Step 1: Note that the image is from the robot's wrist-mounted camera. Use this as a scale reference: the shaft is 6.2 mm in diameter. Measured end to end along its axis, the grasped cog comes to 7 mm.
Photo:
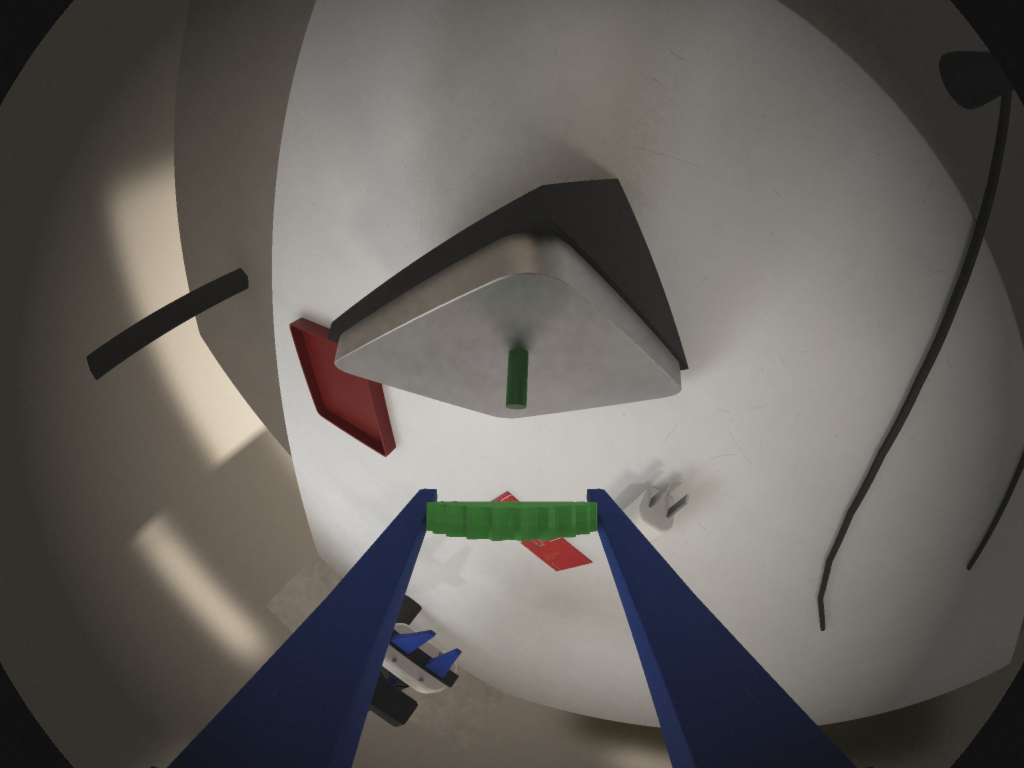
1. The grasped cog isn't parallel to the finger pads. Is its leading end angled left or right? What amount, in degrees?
0°
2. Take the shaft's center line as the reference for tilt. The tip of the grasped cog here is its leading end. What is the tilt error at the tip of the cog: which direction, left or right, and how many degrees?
Left, 3°
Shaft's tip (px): (516, 406)
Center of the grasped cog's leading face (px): (512, 503)
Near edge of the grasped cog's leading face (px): (511, 507)
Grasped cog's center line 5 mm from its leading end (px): (512, 521)
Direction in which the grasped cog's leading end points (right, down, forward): [0.00, -0.96, 0.29]
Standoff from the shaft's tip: 28.3 mm
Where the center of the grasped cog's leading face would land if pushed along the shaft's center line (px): (516, 406)
